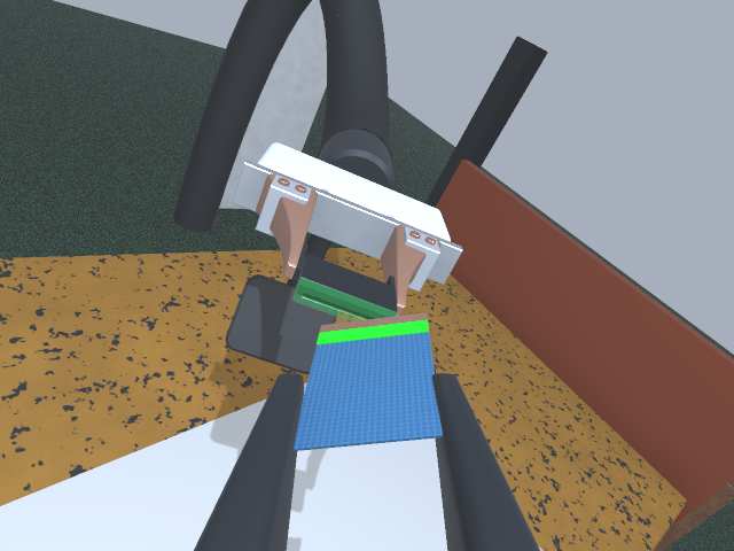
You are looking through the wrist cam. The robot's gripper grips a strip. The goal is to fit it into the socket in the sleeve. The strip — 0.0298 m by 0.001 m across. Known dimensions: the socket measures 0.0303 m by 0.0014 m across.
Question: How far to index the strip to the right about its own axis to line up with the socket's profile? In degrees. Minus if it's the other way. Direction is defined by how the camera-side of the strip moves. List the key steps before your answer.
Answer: Across its leading end, its midline runs from x=322, y=326 to x=425, y=314
Matched to the socket, that would run from x=325, y=301 to x=420, y=339
So it's rolled about 32° to the left
Final answer: 32

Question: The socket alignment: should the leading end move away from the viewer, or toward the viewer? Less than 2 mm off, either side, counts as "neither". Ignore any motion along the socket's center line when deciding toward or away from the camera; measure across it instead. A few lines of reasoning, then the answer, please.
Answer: Leading end at x=373, y=320, socket at x=345, y=310
Gap along the axis ≈ 25.3 mm
Pushed straight in, it lands at x=372, y=278
Its miss has a component of 33.4 px toward the viewer
Scale that way ≈ 2.64 px/mm
Offset = 33.4 / 2.64 = 12.7 mm
Final answer: away

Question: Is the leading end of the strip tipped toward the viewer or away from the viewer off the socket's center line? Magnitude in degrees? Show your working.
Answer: Leading end at x=373, y=320
30 mm back along its center line: x=369, y=387
If it were straight, that would be at x=375, y=392
The difference has a component of 4.5 px toward the viewer
At about 3.47 px/mm, that's 4.5 / 3.47 = 1.3 mm
Its rear end leans asin(1.3 / 30) = 2° that way, so its leading end points away from the viewer
Final answer: 2° away

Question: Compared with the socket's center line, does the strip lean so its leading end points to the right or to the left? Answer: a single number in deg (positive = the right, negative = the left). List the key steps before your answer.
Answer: Leading end at x=373, y=320
30 mm back along its center line: x=369, y=387
If it were straight, that would be at x=375, y=392
The difference has a component of 6.1 px to the left
At about 4.43 px/mm, that's 6.1 / 4.43 = 1.4 mm
Its rear end leans asin(1.4 / 30) = 3° that way, so its leading end points to the right
Final answer: 3

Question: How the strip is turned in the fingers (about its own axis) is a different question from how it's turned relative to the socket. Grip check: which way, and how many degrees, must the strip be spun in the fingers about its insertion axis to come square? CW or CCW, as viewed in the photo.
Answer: CW 9°

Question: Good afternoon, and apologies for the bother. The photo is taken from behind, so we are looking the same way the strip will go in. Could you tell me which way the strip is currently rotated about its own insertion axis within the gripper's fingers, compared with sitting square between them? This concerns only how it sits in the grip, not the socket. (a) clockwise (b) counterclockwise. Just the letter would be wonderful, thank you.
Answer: b

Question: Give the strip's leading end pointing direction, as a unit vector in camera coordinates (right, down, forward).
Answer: [0.04, -0.42, 0.91]

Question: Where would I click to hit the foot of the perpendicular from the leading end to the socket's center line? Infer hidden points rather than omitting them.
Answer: x=342, y=356

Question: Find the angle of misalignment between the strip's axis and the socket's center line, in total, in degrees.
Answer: 4
